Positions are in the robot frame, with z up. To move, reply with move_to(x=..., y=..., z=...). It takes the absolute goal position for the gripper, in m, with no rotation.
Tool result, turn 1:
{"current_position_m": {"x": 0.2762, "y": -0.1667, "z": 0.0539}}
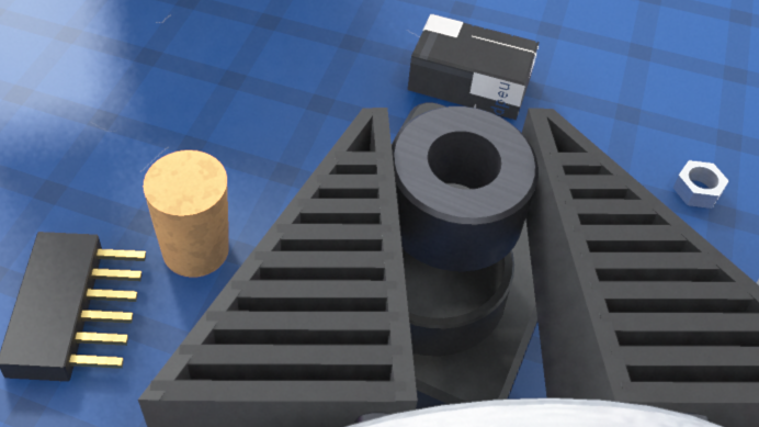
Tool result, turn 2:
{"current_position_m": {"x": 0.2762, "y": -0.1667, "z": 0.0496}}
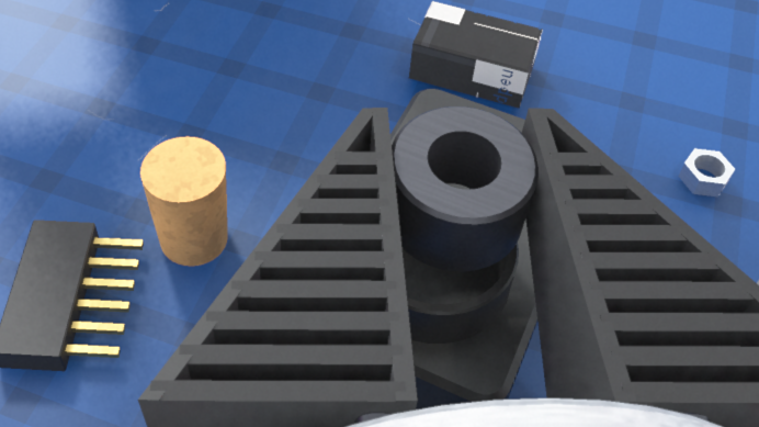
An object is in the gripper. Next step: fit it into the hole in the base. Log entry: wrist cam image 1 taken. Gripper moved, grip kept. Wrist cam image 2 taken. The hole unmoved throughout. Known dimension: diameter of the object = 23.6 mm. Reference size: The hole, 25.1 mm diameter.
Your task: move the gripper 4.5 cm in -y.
move_to(x=0.2762, y=-0.2117, z=0.0496)
